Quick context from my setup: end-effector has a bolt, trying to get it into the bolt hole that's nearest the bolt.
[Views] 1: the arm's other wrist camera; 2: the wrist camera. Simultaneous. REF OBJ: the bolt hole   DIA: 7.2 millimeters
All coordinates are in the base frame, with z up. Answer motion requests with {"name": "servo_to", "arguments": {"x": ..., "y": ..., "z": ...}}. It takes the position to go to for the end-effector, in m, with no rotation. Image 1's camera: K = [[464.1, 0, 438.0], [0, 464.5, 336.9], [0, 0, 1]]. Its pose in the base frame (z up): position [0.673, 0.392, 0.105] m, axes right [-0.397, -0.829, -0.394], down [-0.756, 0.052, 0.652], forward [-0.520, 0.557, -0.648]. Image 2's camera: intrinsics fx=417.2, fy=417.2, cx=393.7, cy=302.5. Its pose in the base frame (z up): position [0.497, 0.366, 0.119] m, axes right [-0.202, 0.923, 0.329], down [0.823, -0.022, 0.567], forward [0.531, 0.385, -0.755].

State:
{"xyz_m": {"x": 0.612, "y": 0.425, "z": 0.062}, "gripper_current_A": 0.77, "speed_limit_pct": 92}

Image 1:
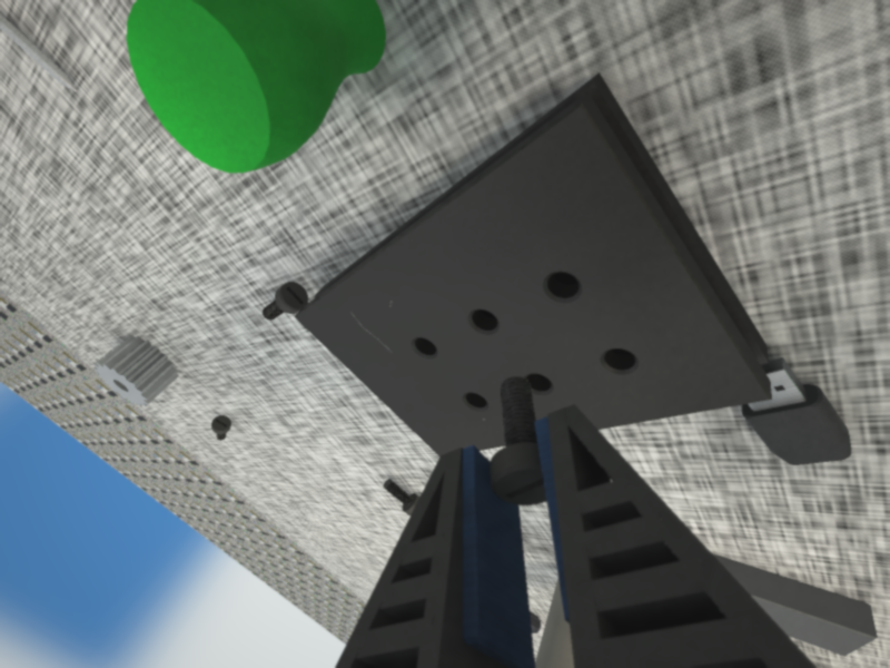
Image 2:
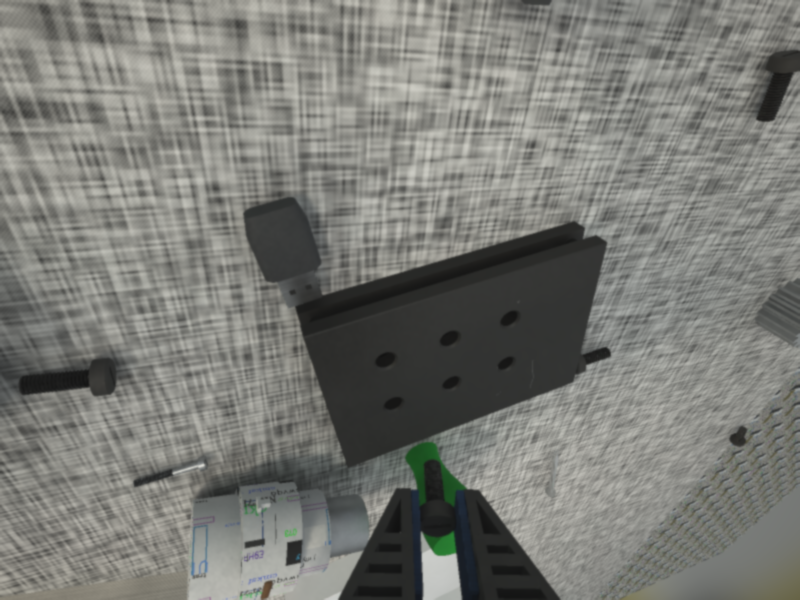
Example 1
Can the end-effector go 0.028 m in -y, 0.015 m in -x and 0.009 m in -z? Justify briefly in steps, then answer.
Now at {"x": 0.612, "y": 0.425, "z": 0.062}
Move by {"x": -0.015, "y": -0.028, "z": -0.009}
x: 0.612 - 0.015 = 0.597
y: 0.425 - 0.028 = 0.397
z: 0.062 - 0.009 = 0.053
Final answer: {"name": "servo_to", "arguments": {"x": 0.597, "y": 0.397, "z": 0.053}}
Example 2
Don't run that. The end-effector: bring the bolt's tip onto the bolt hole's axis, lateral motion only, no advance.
{"name": "servo_to", "arguments": {"x": 0.614, "y": 0.422, "z": 0.062}}
